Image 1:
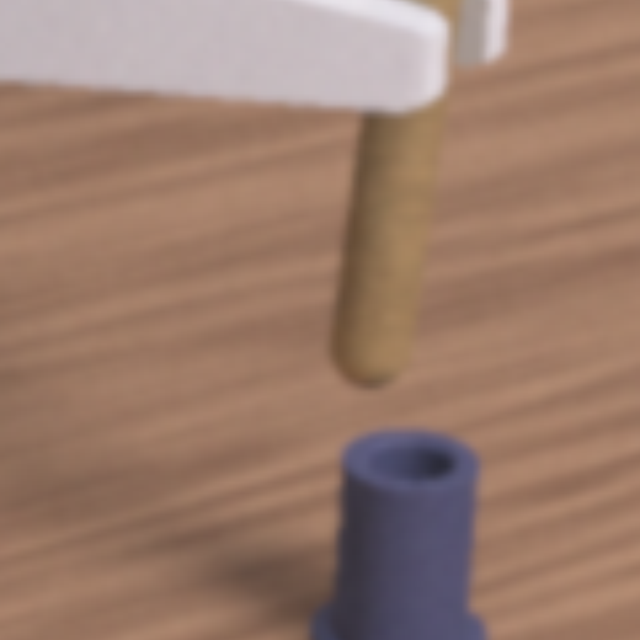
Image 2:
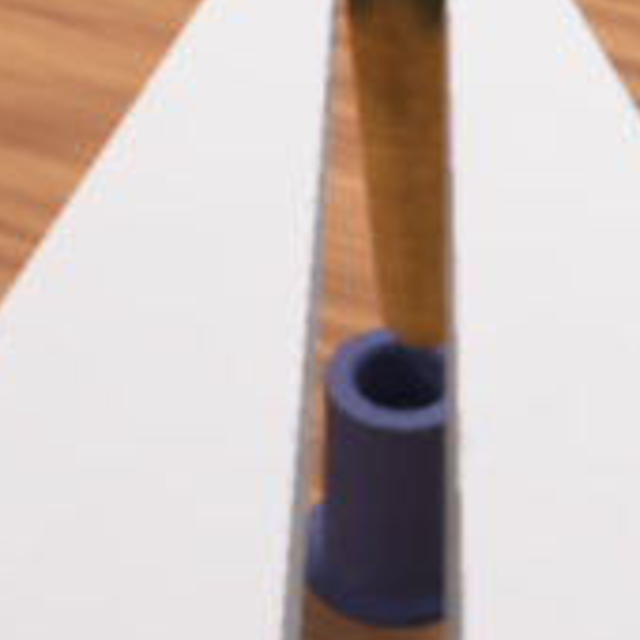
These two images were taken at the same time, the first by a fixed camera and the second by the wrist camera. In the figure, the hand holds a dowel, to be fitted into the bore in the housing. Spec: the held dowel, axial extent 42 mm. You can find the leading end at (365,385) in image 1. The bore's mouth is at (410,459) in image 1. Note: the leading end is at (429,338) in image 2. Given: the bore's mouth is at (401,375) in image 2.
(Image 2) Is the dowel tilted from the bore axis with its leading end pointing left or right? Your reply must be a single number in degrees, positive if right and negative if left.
6.5

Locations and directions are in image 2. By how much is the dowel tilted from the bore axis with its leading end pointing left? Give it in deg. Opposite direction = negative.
-6.5

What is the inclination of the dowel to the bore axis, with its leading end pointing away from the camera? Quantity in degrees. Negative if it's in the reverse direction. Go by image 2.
-1.2

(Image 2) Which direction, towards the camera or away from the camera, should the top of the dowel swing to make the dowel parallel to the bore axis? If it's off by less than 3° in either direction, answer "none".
none

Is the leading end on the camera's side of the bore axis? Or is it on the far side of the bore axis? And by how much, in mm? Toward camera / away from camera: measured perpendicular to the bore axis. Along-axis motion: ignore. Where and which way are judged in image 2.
camera's side, 4.0 mm

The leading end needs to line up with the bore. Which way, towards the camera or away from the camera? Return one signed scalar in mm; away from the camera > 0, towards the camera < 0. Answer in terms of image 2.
4.0
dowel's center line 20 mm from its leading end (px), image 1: (395,175)
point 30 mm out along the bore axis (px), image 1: (432,153)
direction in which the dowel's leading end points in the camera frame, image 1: [-0.12, 0.90, 0.42]
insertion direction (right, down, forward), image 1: [-0.05, 0.86, 0.50]
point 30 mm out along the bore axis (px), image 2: (412,58)
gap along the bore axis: 7.1 mm
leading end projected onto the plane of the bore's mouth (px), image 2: (427,410)
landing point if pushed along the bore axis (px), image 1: (360,455)

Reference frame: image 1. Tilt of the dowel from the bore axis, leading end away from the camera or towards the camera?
towards

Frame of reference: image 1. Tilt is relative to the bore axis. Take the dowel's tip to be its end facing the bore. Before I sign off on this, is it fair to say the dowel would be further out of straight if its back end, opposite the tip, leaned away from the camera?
Yes
